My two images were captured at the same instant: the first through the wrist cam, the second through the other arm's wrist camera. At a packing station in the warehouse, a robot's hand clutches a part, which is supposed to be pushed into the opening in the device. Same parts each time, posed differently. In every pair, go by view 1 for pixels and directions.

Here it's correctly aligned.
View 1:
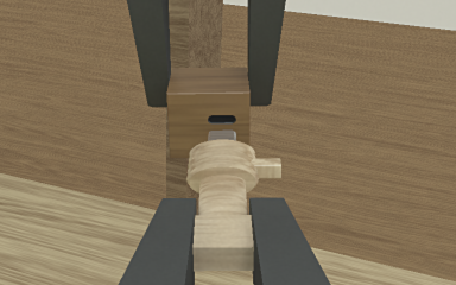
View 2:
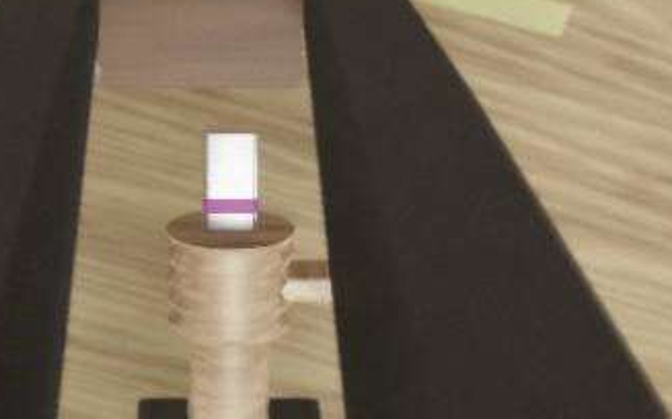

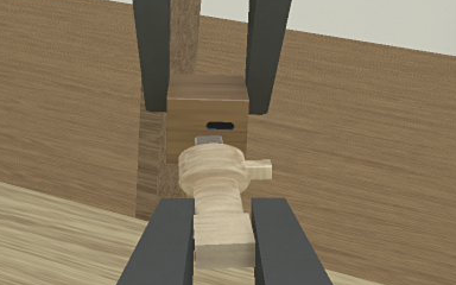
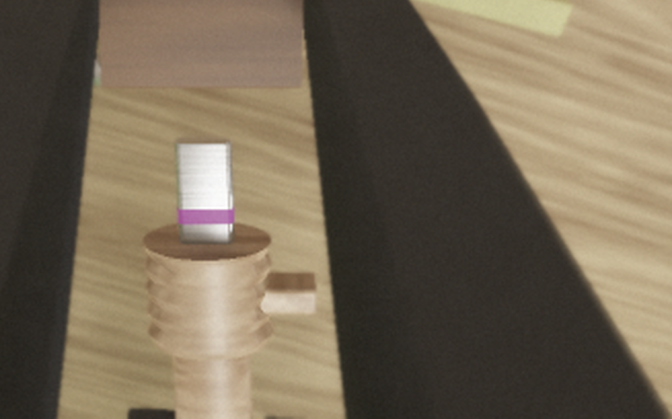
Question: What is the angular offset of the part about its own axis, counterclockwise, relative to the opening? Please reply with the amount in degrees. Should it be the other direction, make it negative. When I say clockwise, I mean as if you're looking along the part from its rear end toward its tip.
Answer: 3
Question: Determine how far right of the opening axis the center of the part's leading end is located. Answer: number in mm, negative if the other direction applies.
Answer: -3
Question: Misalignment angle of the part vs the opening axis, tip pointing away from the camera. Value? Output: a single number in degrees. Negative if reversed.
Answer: 1
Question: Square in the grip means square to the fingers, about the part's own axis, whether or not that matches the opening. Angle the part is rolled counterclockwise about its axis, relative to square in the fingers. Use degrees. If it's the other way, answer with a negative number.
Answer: 0
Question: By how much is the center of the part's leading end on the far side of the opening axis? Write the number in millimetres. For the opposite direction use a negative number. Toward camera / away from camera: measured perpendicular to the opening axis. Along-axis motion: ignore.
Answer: -1
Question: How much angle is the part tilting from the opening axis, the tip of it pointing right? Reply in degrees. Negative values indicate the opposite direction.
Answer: -2
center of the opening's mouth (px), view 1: [220, 126]
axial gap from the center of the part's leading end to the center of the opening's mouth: 10 mm

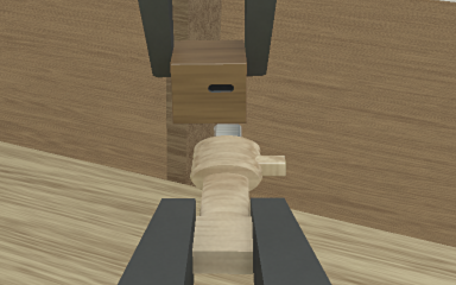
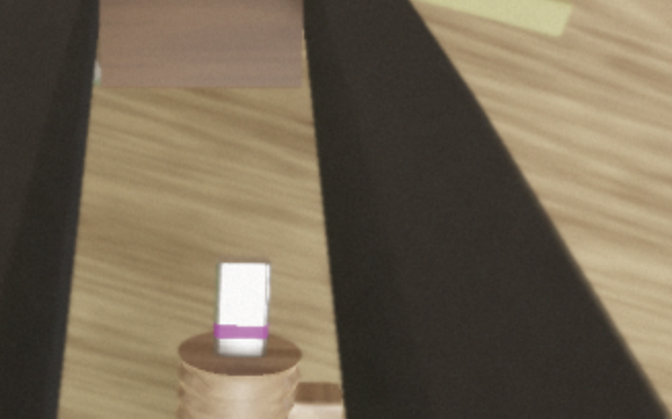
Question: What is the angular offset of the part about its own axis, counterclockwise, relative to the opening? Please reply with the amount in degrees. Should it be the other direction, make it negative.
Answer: 0
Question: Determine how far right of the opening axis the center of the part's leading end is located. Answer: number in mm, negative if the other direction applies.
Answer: 2
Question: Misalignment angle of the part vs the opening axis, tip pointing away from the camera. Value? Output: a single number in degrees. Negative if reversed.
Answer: 0
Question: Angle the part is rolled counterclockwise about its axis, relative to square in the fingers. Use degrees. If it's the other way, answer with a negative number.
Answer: 0
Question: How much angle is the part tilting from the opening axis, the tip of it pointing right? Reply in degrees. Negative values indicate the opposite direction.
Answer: 2
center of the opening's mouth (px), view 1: [221, 88]
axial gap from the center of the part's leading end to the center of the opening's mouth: 26 mm

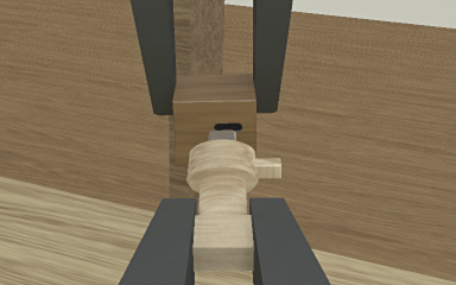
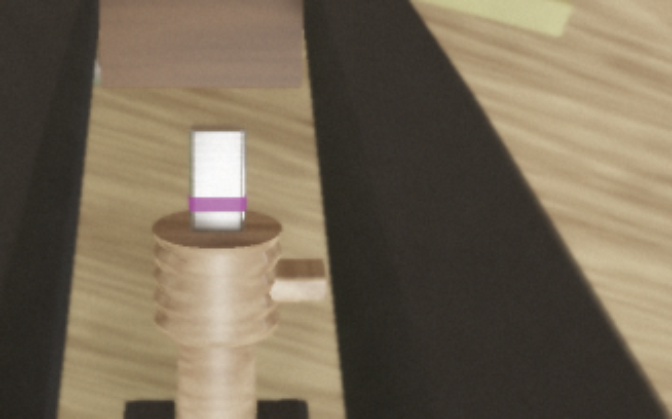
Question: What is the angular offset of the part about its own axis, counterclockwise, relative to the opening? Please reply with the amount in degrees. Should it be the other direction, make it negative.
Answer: -1
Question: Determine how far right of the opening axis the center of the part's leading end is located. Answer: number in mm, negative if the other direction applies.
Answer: -2
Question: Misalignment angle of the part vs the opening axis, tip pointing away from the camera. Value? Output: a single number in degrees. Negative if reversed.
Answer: 0
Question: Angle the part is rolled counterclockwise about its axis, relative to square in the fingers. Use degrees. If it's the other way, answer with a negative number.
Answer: 0
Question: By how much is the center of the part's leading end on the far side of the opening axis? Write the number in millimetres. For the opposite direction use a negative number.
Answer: -2
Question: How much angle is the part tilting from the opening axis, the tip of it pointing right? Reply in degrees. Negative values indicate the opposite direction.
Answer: 0
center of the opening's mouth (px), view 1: [228, 127]
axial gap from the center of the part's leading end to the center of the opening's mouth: 8 mm

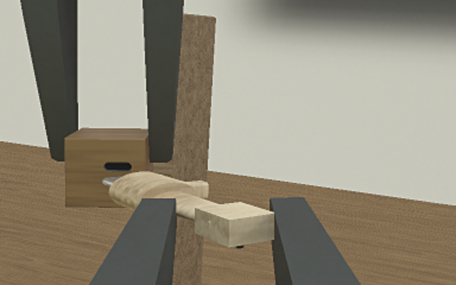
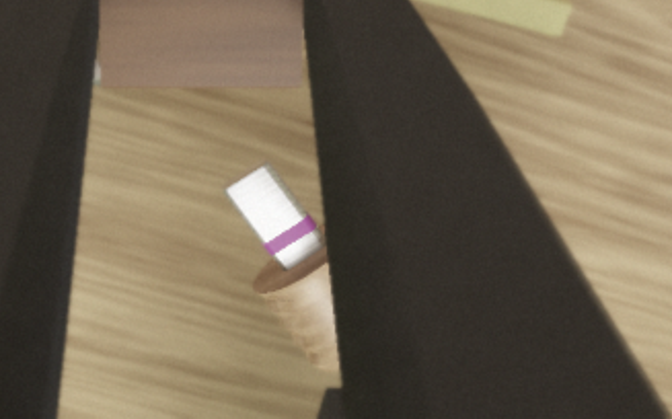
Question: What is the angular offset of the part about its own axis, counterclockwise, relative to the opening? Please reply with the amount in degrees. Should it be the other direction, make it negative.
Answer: -1
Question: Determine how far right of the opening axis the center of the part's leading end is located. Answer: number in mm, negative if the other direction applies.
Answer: 2
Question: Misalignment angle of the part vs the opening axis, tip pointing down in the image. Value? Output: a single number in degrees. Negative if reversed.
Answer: 1
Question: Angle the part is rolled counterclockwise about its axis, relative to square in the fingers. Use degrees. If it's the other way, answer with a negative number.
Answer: -2
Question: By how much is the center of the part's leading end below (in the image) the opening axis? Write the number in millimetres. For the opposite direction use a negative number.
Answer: 0
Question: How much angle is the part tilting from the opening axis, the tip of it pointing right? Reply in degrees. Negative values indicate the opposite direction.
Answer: -35
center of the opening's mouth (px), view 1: [117, 166]
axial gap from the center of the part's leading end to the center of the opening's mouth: 15 mm
